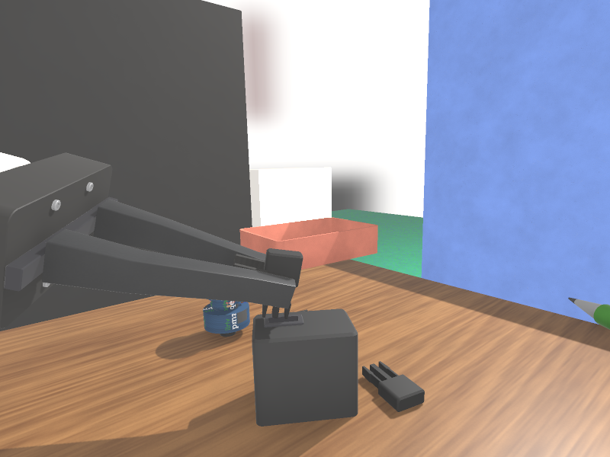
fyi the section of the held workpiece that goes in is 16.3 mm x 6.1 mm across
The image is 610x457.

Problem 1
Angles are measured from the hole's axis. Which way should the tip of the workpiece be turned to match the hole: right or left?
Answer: Right
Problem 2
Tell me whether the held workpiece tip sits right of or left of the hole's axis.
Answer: Left
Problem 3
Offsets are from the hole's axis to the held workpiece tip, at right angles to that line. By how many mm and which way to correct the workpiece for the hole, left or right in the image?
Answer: 5.1 mm right
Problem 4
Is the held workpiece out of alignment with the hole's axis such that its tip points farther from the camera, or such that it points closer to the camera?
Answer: Farther
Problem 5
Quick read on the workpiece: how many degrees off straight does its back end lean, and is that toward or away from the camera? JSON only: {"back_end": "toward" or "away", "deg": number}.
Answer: {"back_end": "toward", "deg": 7}
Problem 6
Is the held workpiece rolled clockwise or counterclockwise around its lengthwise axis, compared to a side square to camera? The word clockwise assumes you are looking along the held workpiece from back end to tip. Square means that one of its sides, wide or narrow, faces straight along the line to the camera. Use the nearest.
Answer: Counterclockwise
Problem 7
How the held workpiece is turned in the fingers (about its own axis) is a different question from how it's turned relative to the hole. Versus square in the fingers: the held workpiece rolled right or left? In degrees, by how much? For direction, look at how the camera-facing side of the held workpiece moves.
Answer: 1° right
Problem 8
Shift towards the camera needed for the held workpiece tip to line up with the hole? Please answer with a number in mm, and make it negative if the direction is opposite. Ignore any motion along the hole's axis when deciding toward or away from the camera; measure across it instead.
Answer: 2.0
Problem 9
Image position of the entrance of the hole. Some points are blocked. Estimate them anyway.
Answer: [283, 319]
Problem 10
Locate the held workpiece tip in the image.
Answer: [274, 315]
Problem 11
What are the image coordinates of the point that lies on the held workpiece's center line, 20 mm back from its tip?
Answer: [279, 284]
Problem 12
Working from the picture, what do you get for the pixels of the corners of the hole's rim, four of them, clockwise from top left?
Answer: [268, 317], [298, 315], [299, 320], [268, 323]
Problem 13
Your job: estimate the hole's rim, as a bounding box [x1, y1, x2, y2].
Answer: [268, 315, 299, 323]
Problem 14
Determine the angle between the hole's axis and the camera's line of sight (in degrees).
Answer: 66
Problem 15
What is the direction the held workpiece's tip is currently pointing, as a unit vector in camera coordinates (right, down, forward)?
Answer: [-0.17, 0.95, 0.27]
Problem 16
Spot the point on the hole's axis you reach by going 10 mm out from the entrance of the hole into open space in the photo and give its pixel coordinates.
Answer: [282, 303]
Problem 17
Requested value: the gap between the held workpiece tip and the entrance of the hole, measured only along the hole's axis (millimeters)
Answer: 1.8
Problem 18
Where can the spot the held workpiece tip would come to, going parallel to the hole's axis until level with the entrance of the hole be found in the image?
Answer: [274, 318]
